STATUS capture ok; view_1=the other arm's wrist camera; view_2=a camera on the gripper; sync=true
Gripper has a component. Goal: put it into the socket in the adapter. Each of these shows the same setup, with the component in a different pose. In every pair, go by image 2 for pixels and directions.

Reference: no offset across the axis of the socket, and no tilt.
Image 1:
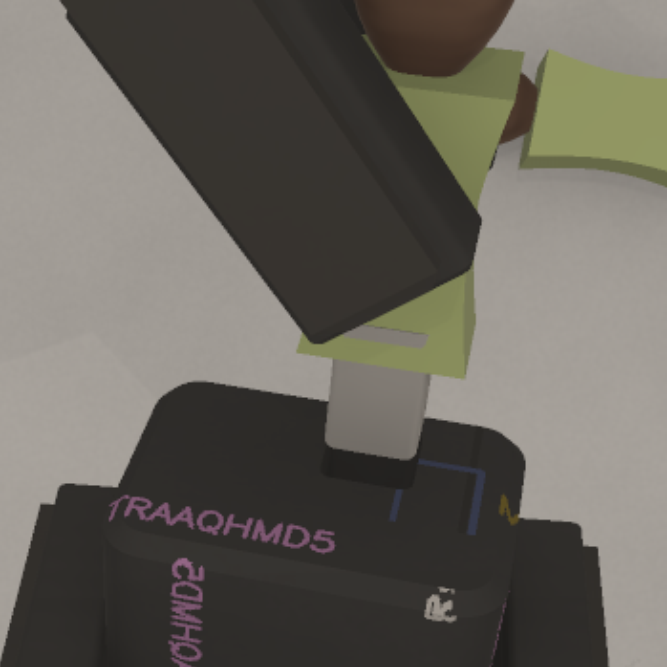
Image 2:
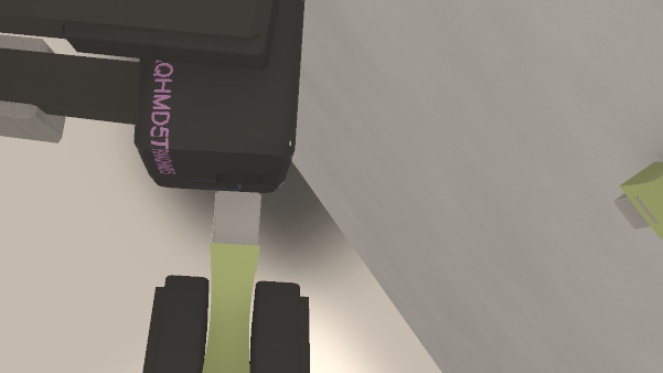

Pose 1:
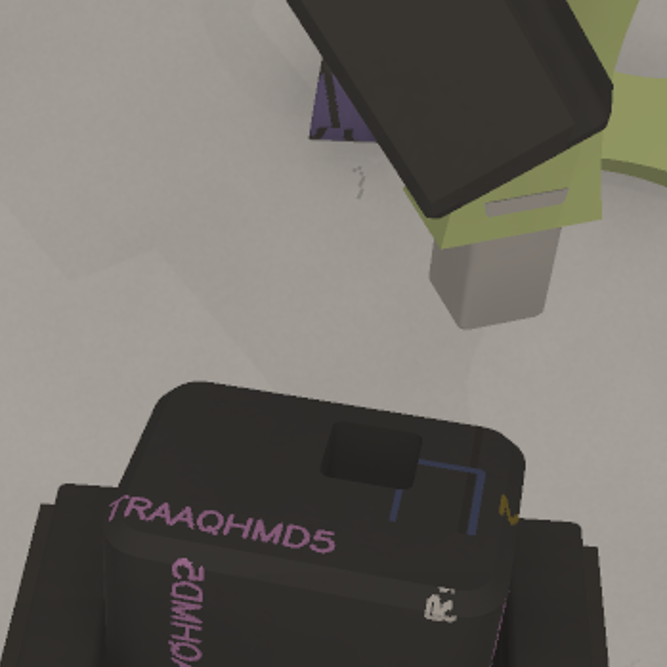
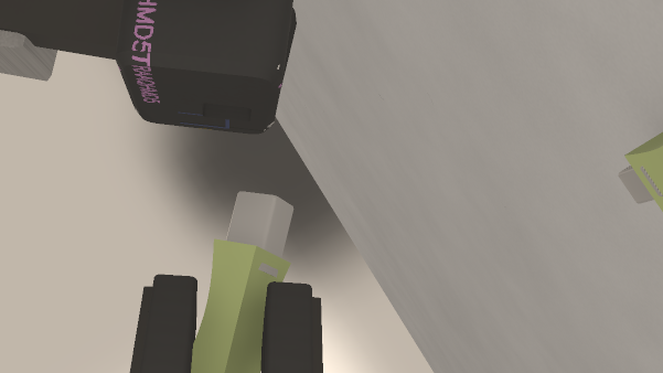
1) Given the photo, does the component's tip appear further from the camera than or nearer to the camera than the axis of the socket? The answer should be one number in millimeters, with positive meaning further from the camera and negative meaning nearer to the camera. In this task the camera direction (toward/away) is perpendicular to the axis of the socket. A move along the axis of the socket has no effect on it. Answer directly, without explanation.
6.2
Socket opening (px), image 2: [226, 112]
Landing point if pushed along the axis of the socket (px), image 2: [275, 129]
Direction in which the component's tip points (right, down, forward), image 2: [0.25, -0.97, 0.03]

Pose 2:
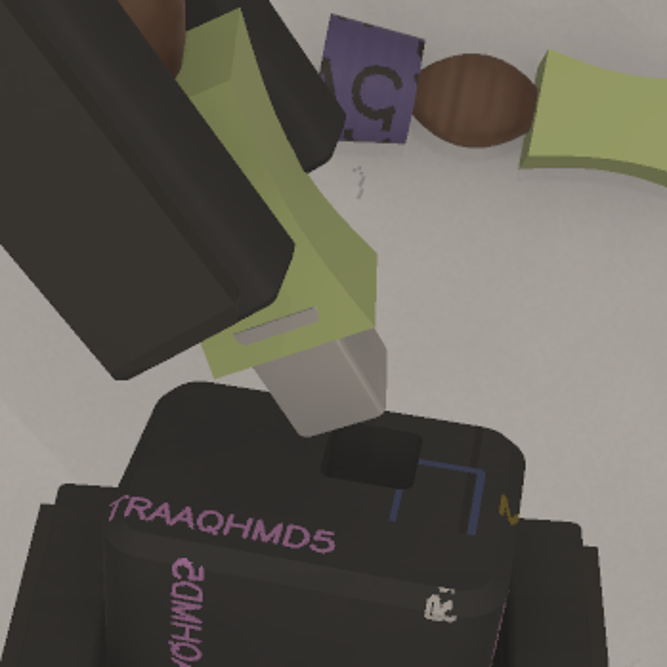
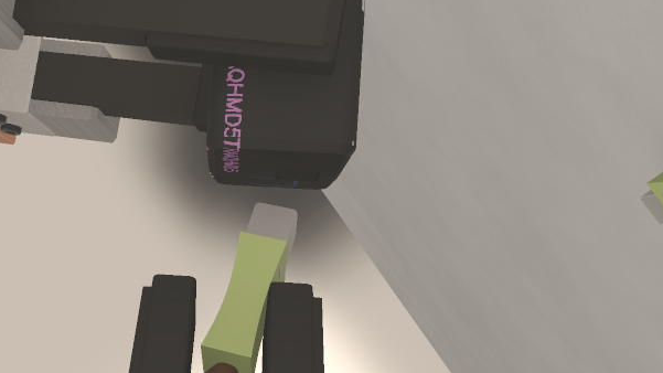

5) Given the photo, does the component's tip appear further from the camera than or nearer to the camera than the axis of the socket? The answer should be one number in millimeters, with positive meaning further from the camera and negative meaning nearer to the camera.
-2.5
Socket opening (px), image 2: [297, 176]
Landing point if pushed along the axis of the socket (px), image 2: [279, 172]
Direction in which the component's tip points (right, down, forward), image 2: [0.32, -0.82, 0.47]

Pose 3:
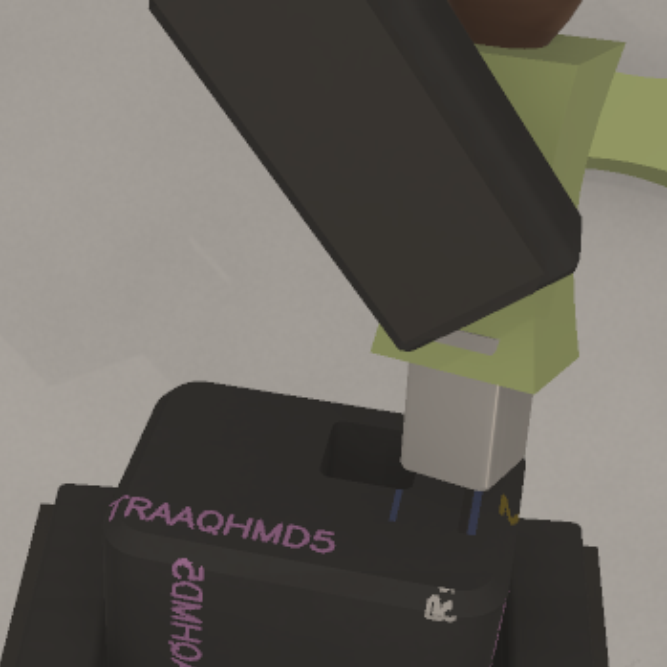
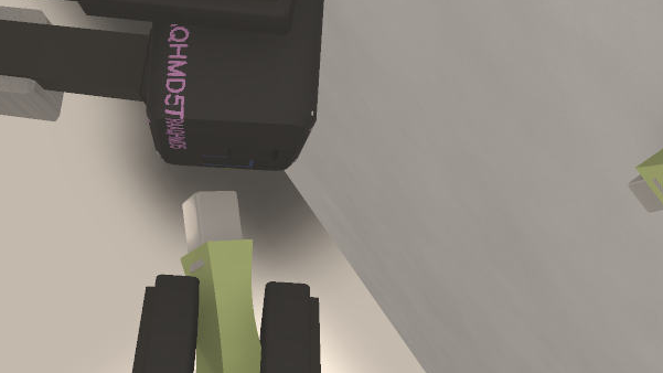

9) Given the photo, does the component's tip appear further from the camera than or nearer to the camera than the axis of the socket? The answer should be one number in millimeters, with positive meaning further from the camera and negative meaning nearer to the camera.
6.8
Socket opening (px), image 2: [252, 154]
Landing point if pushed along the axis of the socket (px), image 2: [211, 162]
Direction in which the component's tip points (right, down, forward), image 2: [-0.11, -0.99, 0.12]

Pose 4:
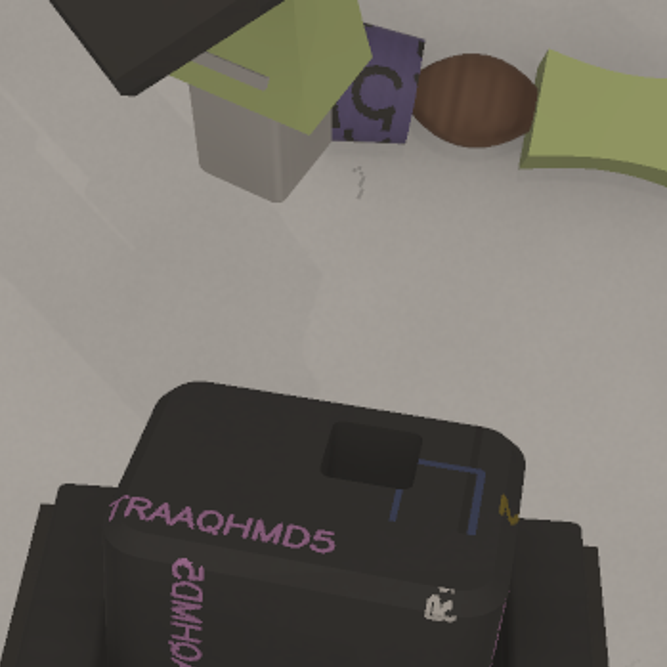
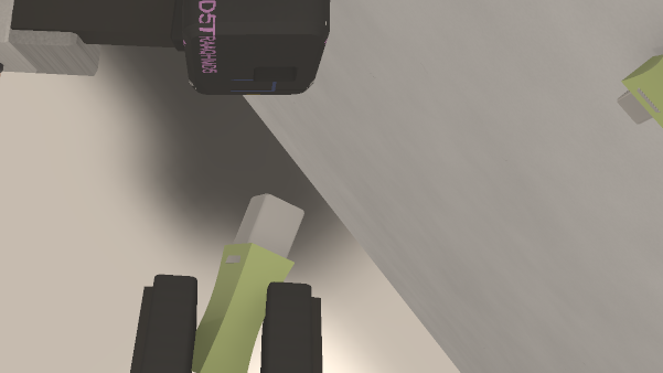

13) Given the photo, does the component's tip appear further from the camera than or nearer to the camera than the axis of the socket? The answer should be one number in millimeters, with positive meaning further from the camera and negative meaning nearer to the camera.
-9.7
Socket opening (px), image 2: [275, 74]
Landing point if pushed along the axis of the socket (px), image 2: [280, 52]
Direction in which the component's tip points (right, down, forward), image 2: [0.38, -0.93, 0.05]
